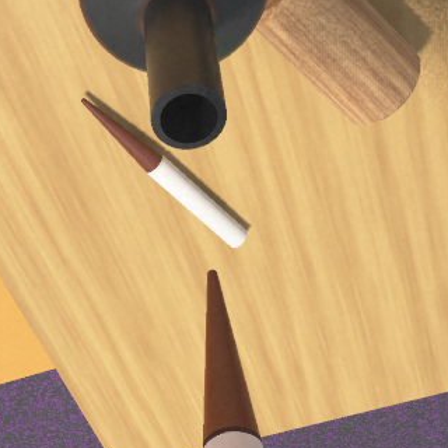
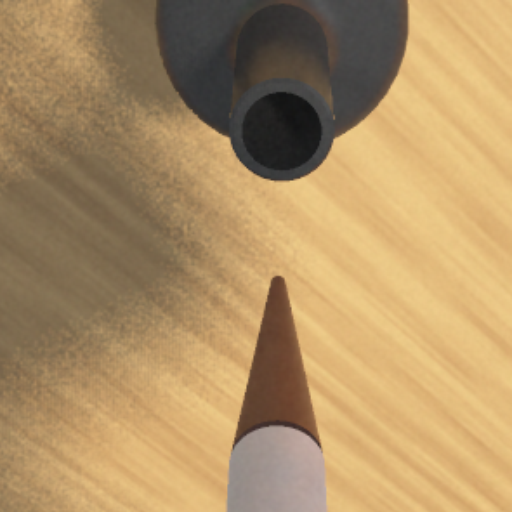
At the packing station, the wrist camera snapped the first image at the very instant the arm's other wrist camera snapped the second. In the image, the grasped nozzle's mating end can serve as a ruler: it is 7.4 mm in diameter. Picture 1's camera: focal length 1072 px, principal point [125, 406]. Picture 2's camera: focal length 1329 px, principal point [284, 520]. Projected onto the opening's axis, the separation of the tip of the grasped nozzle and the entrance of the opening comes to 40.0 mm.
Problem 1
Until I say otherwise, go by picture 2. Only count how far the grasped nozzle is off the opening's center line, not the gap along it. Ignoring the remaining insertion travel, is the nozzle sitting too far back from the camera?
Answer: Yes.

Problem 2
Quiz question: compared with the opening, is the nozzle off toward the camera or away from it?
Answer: Away from it
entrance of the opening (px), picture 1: [188, 119]
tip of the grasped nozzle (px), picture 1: [212, 273]
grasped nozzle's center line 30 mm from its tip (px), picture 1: [230, 432]
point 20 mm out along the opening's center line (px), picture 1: [197, 191]
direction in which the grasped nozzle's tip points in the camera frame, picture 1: [-0.03, -0.75, 0.66]
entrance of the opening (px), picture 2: [281, 132]
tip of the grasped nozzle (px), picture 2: [278, 282]
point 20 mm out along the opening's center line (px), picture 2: [281, 195]
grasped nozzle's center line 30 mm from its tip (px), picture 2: [277, 445]
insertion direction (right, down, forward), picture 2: [0.00, -0.59, 0.81]
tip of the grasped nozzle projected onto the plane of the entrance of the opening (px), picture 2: [279, 139]
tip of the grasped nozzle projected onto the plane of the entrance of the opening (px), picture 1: [193, 115]

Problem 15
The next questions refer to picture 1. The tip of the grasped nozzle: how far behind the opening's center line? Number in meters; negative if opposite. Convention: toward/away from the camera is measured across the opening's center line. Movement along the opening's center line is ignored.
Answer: -0.0006
